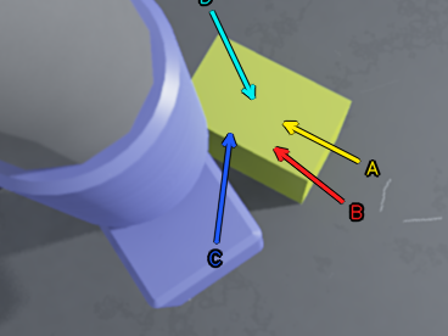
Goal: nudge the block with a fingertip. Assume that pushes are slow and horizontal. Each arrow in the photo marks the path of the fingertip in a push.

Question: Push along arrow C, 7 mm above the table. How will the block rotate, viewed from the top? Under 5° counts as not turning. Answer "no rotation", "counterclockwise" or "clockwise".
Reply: clockwise
